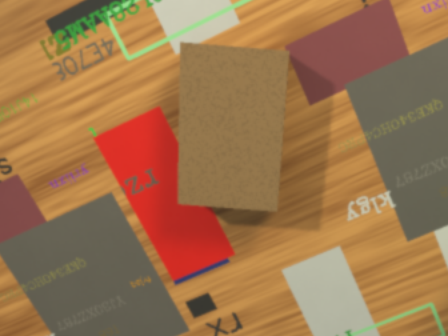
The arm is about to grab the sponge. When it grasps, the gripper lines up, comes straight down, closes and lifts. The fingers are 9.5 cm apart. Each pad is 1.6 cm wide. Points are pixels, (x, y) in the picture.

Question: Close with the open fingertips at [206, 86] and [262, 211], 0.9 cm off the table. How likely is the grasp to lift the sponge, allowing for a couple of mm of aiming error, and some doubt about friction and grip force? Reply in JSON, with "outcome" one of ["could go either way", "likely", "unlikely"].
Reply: {"outcome": "unlikely"}
